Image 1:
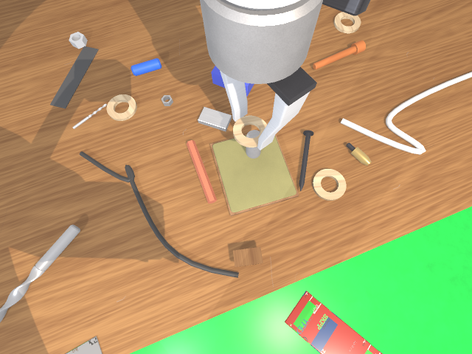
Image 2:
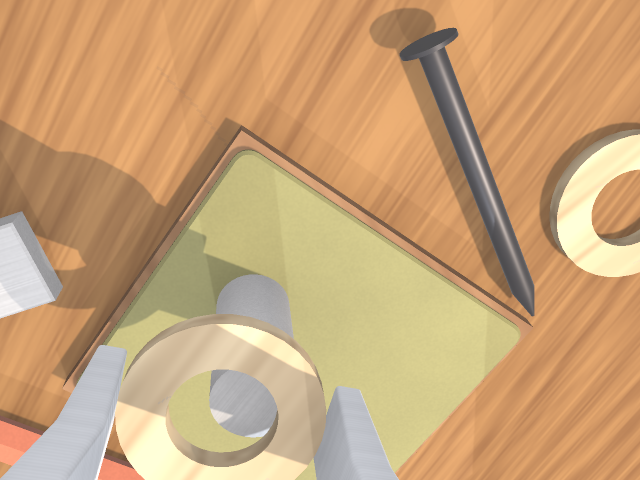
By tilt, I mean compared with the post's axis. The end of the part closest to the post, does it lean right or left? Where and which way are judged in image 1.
It leans left.

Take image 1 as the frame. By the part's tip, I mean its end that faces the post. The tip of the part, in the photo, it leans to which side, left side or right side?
left

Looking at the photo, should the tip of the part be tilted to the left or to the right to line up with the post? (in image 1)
To the right.

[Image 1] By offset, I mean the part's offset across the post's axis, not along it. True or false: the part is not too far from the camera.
False

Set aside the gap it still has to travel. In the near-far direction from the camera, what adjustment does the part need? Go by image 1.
Move it nearer the camera.

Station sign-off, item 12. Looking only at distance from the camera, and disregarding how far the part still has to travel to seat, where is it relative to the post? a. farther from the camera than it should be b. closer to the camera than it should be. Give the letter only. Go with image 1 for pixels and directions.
a

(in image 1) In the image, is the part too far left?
Yes

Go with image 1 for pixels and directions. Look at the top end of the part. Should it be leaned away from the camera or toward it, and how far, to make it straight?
Toward the camera, 6 degrees

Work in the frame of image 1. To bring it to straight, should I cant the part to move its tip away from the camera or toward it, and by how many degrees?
Tip away from the camera, 6°

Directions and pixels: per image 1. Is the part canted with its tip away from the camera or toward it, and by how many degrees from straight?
Tip toward the camera, 6°
